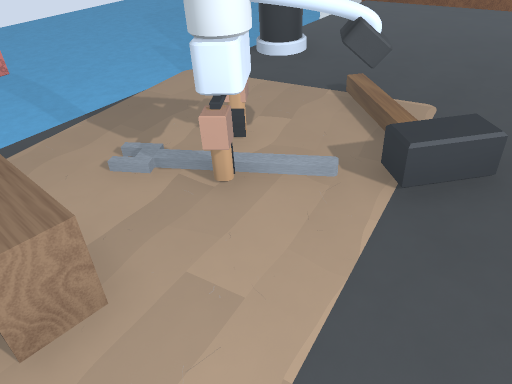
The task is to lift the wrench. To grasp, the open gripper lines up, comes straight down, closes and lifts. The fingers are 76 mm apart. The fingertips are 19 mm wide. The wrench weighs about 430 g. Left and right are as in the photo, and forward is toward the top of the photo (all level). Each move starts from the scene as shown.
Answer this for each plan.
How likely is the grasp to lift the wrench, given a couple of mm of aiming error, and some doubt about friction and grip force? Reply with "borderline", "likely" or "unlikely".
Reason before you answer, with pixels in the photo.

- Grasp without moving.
Open fingertips: (225, 173) and (237, 137)
Their height above the table: 3 mm
Way in: clear.
The fingers overlap it by 9 mm from their tips.
Width at the pads: 20 mm
Once gripped, the pads press on it head-on.
Weight: about 430 g
Center of mass: (212, 160), 16 mm horizontally from the middle of where it's gripped
The pads can hold that.
Answer: likely

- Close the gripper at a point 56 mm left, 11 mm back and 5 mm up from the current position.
Open fingertips: (165, 177) and (185, 139)
Their height above the table: 8 mm
Way in: clear.
The fingers overlap it by 3 mm from their tips.
Width at the pads: 19 mm
Once gripped, the pads press on it head-on.
Weight: about 430 g
Center of mass: (212, 160), 38 mm horizontally from the middle of where it's gripped
The pads can hold that.
Answer: likely

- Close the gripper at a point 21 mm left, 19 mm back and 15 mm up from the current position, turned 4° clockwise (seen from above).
Open fingertips: (197, 171) and (218, 133)
Their height above the table: 18 mm
Way in: clear.
Between the pads: nothing. They close 7 mm short of it.
Answer: unlikely

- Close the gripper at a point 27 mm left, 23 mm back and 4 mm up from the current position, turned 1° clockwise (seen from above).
Open fingertips: (193, 184) and (211, 144)
Their height above the table: 6 mm
Way in: clear.
The fingers overlap it by 5 mm from their tips.
Width at the pads: 18 mm
Once gripped, the pads press on it head-on.
Weight: about 430 g
Center of mass: (212, 160), 8 mm horizontally from the middle of where it's gripped
The pads can hold that.
Answer: likely

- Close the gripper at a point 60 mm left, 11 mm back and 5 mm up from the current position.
Open fingertips: (161, 177) and (182, 139)
Their height above the table: 8 mm
Way in: clear.
The fingers overlap it by 3 mm from their tips.
Width at the pads: 19 mm
Once gripped, the pads press on it head-on.
Weight: about 430 g
Center of mass: (212, 160), 41 mm horizontally from the middle of where it's gripped
The pads can hold that.
Answer: likely

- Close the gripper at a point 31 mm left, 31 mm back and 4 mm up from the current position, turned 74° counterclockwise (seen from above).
Open fingertips: (165, 161) and (233, 173)
Their height above the table: 7 mm
Way in: a finger hits the wrench at (165, 155).
Answer: unlikely

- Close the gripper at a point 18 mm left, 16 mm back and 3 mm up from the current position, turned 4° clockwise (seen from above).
Open fingertips: (202, 180) and (222, 142)
Their height above the table: 6 mm
Way in: clear.
The fingers overlap it by 5 mm from their tips.
Width at the pads: 18 mm
Once gripped, the pads press on it head-on.
Weight: about 430 g
Center of mass: (212, 160), 0 mm horizontally from the middle of where it's gripped
The pads can hold that.
Answer: likely

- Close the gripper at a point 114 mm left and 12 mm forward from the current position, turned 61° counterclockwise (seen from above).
Open fingertips: (105, 144) and (151, 162)
Their height above the table: 2 mm
Way in: a finger hits the wrench at (151, 154).
Answer: unlikely
